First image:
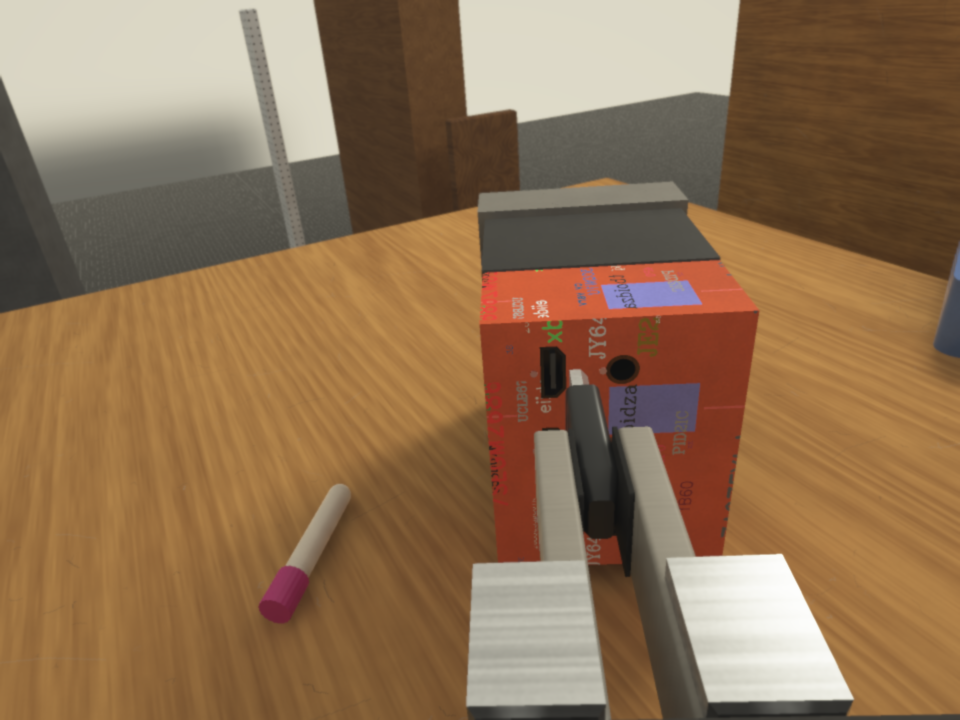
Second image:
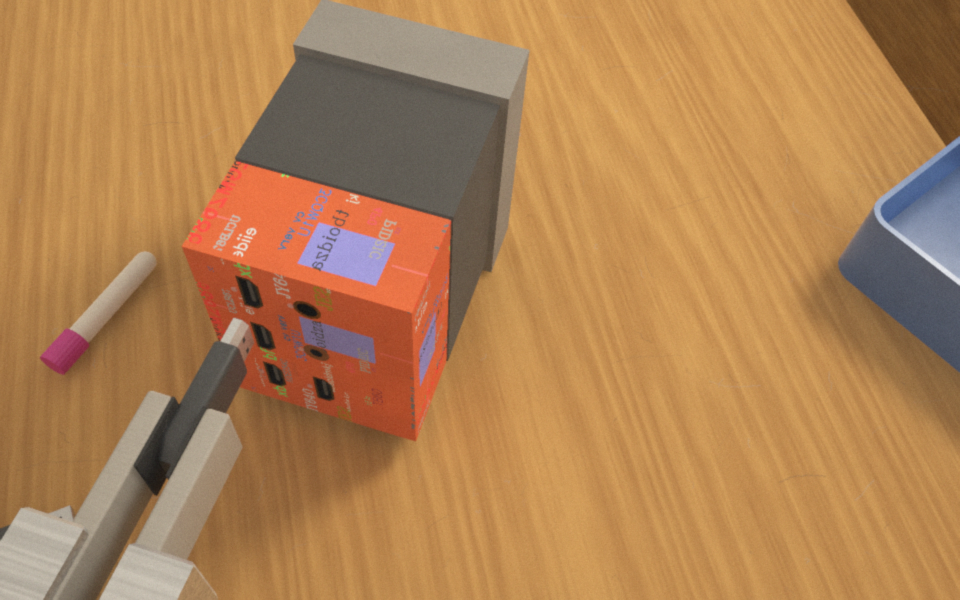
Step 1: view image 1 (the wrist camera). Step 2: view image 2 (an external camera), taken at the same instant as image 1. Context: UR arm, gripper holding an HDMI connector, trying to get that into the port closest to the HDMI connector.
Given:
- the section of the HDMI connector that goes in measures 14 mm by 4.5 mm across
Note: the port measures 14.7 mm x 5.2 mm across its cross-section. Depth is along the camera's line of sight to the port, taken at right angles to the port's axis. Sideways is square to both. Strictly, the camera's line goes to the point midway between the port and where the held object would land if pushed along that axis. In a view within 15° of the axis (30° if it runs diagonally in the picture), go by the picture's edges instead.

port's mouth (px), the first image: (553, 372)
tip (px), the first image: (578, 392)
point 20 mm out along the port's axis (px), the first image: (558, 413)
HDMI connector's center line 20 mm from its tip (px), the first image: (586, 439)
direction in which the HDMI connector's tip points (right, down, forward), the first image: [0.03, -0.50, 0.87]
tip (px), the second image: (245, 331)
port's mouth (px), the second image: (250, 293)
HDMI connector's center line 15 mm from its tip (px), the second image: (222, 373)
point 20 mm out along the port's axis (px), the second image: (221, 345)
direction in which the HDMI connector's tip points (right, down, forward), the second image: [0.30, -0.79, 0.53]
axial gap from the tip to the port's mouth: 14 mm
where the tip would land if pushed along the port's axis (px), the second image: (265, 294)
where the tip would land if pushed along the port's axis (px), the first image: (573, 364)
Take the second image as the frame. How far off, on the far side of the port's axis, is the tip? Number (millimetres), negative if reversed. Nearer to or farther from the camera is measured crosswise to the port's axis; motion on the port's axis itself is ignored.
-4
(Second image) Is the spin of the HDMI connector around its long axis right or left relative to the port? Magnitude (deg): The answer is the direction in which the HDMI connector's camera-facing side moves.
0°
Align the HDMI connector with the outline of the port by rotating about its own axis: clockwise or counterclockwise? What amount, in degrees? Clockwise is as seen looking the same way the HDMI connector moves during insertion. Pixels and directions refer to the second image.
0°
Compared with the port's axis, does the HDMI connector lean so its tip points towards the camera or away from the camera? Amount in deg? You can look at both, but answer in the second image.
0°
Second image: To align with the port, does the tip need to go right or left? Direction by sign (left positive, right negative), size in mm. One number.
+4
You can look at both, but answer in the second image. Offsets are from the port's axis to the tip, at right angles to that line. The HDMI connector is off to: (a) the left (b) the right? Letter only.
b
